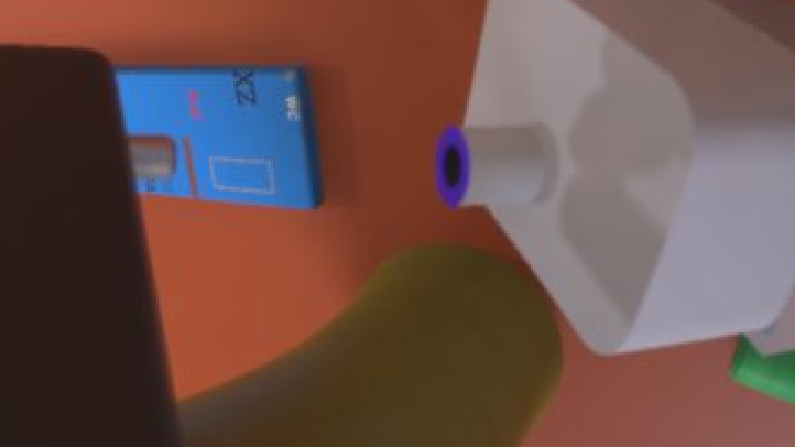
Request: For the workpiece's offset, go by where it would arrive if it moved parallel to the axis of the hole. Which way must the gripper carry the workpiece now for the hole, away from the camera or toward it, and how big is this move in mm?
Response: Toward the camera, 2 mm.
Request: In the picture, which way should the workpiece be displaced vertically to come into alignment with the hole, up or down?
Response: Down
